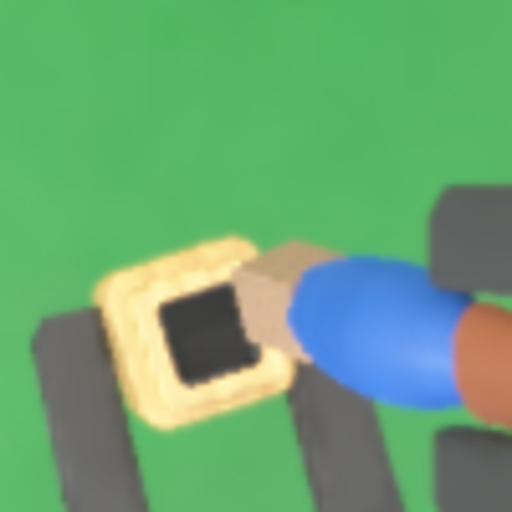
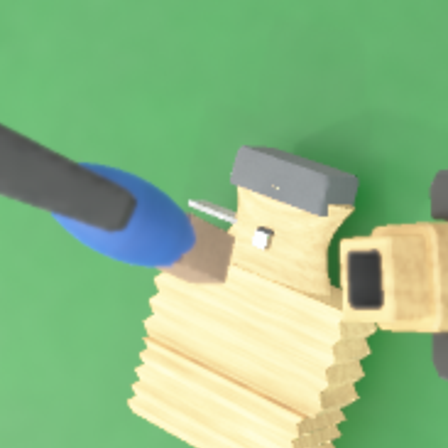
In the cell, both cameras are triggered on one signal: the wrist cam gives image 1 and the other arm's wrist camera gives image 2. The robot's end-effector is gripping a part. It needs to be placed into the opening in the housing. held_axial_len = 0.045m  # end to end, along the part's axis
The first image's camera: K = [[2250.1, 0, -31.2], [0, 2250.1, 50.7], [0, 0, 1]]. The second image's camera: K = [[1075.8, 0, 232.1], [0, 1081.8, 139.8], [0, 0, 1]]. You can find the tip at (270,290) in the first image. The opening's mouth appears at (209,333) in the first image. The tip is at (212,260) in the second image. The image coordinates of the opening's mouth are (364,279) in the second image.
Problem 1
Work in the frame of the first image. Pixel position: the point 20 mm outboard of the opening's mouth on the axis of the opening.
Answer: (241,338)
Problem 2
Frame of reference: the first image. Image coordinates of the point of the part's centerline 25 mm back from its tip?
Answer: (484,361)
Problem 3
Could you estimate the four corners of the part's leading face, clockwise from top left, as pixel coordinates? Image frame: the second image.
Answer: (200,236), (236,235), (226,285), (189,284)
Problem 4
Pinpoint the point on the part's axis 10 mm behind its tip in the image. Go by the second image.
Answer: (155,232)
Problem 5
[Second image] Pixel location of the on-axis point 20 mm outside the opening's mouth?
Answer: (226,286)
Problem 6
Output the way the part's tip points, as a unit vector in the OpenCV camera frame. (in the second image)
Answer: [0.64, 0.39, 0.67]
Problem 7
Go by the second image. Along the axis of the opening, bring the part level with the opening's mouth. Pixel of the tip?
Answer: (350,255)
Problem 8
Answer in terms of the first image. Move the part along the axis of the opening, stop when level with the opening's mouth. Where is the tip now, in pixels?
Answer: (235,290)
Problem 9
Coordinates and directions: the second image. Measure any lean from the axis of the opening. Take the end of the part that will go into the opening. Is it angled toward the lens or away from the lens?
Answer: Away from the lens
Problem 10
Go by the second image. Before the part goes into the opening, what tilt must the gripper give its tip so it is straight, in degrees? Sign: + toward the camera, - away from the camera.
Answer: +19°
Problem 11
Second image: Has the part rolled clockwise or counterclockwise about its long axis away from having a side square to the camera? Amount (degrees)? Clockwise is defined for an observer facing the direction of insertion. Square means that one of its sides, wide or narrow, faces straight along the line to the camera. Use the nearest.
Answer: counterclockwise, 18°
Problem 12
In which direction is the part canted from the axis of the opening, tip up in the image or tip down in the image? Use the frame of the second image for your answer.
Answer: down
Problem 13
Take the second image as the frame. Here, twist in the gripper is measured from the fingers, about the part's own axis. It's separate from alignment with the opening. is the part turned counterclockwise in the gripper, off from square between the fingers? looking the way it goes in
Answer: yes
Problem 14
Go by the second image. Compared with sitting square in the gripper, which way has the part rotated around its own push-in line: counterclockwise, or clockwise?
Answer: It has rotated counterclockwise, by 19 degrees.
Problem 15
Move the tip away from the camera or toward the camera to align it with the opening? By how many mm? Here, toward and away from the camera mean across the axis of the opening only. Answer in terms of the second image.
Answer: toward, 3 mm
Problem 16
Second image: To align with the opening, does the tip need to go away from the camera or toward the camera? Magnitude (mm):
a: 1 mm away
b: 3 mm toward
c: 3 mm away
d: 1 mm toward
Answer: b
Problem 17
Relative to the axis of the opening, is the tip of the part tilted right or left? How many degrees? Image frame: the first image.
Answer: left, 24°
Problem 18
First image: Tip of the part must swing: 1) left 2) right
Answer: 2
